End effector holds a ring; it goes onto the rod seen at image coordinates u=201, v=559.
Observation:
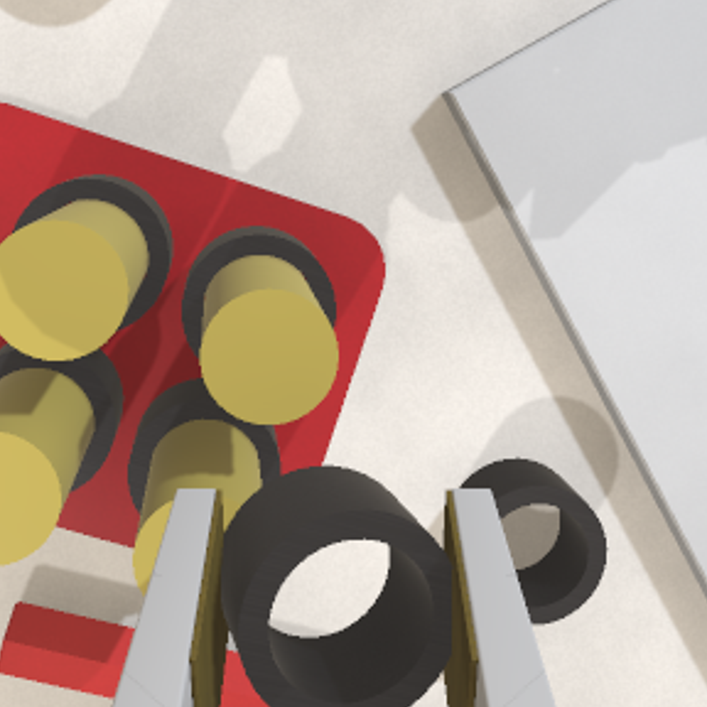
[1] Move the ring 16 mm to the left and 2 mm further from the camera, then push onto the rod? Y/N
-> No. Swing the ring's rear end 9 degrees to the left, pivoting on its leading end. Then make that move, and push it straight on.
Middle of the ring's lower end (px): (317, 564)
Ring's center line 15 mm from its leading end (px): (346, 611)
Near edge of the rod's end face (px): (195, 493)
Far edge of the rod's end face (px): (208, 624)
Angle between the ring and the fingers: 23 degrees
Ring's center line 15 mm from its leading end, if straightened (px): (327, 612)
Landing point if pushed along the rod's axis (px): (309, 530)
